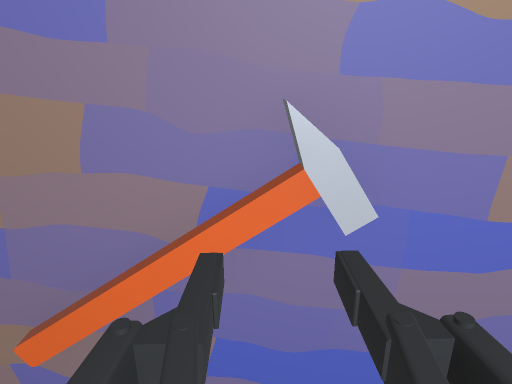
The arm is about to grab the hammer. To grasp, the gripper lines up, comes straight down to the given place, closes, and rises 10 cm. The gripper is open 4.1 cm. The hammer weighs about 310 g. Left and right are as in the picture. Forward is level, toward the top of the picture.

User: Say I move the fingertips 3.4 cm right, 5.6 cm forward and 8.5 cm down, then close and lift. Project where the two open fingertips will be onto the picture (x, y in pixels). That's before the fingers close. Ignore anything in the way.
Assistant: (292, 100) and (365, 99)

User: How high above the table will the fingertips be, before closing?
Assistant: 1.0 cm

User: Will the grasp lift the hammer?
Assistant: No
